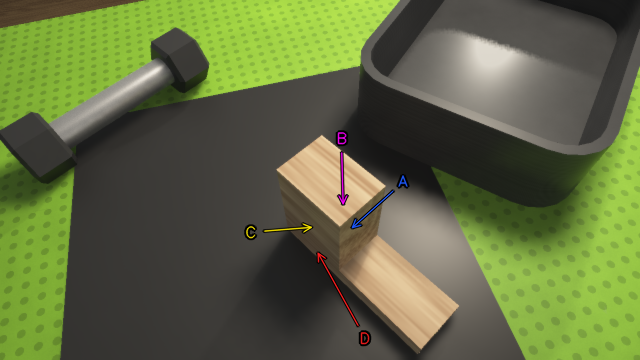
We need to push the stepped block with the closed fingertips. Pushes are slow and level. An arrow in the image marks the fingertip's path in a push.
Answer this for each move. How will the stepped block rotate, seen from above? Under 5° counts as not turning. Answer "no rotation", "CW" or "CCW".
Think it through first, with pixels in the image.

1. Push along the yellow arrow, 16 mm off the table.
Center of mass: (343, 225)
Path: (264, 231) to (311, 227)
Looking along the push, its line passes 9 mm left of the center of mass.
Pushing on the left turns it clockwise.
Answer: CW
